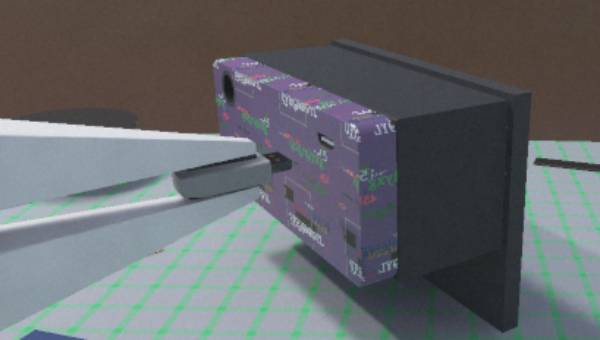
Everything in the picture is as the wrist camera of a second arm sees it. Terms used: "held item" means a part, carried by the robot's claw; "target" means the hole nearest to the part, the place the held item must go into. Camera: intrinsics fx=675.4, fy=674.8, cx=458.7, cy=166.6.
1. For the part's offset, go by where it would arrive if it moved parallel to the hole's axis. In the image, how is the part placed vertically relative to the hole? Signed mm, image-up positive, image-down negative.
-4.7 mm
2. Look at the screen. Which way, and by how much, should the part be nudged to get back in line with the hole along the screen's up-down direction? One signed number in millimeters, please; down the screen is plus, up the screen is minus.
-4.7 mm
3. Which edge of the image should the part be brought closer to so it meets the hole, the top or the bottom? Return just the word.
top
